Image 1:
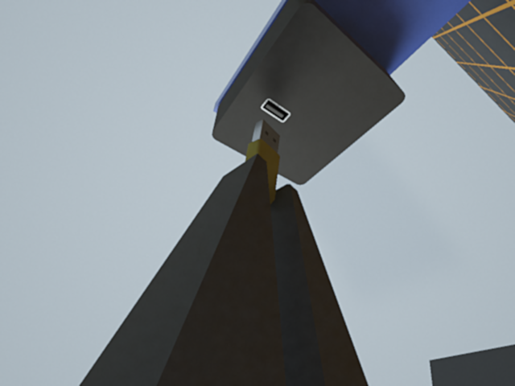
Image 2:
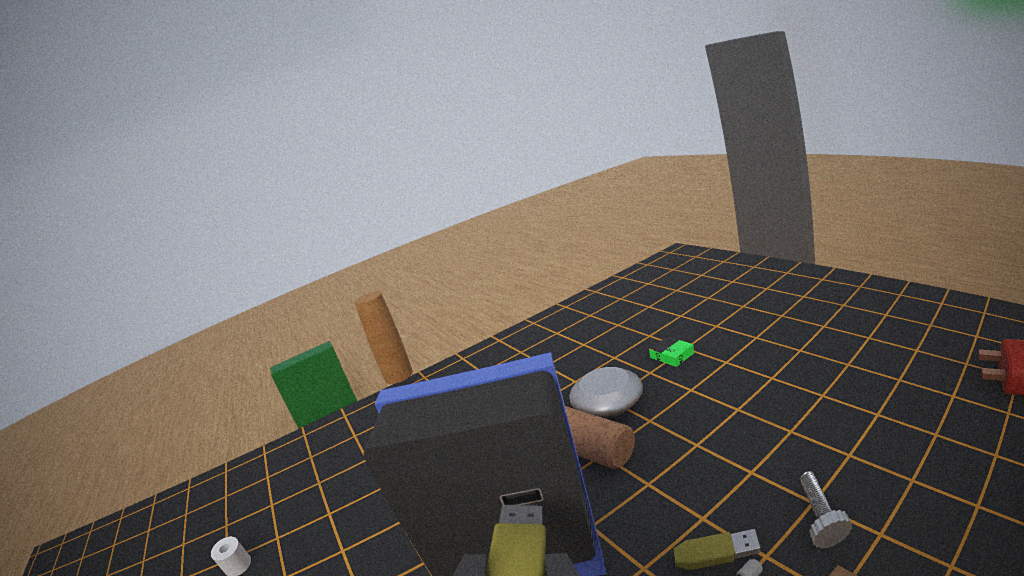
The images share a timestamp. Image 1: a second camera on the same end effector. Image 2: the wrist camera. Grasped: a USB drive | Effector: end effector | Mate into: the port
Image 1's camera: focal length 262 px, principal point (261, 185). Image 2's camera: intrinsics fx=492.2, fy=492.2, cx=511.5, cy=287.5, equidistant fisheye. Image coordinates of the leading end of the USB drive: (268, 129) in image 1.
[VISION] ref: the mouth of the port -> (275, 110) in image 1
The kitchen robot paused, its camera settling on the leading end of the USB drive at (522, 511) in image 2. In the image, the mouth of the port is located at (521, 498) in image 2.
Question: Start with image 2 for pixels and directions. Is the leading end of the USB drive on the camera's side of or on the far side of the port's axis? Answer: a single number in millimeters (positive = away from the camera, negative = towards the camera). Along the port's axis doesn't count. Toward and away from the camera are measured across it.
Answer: -4.8
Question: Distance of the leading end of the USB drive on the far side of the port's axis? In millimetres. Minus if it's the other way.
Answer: -4.8
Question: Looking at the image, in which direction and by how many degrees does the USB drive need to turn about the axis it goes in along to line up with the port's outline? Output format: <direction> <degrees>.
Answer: counterclockwise 14
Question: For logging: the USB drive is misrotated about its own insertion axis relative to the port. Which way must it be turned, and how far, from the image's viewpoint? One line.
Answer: counterclockwise 14 degrees
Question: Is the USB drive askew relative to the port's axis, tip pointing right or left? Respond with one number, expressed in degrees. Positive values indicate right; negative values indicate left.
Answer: 4
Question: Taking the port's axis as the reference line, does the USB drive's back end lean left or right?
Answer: Left
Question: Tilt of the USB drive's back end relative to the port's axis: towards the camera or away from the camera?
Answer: Towards
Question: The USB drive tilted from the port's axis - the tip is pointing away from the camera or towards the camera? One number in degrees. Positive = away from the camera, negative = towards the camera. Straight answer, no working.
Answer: 14
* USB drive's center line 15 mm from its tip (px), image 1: (263, 155)
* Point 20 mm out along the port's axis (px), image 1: (277, 135)
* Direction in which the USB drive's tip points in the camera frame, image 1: [0.14, -0.84, 0.53]
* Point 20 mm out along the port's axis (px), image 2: (522, 544)
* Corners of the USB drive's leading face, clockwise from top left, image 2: (502, 504), (542, 505), (542, 517), (502, 516)
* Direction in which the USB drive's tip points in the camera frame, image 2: [0.07, -0.11, 0.99]
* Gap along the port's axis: 10.6 mm
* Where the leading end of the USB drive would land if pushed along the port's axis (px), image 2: (521, 487)
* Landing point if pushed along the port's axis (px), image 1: (267, 116)
